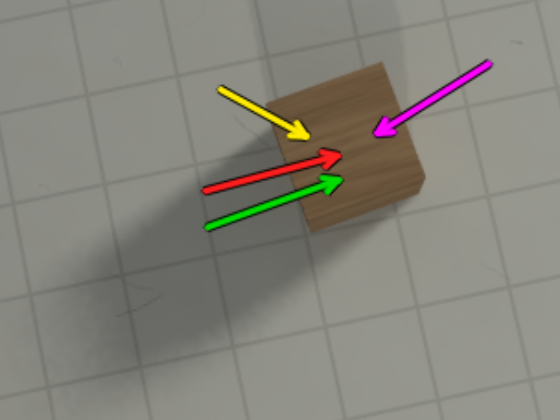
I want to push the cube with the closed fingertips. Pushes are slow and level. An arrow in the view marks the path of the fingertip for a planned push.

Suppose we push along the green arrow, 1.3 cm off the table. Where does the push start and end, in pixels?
From (207, 227) to (338, 179)

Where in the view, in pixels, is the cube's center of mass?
(345, 150)

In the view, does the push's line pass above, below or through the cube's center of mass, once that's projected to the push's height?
Below it

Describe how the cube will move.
It slides, and turns counterclockwise by about 15° (seen from above).
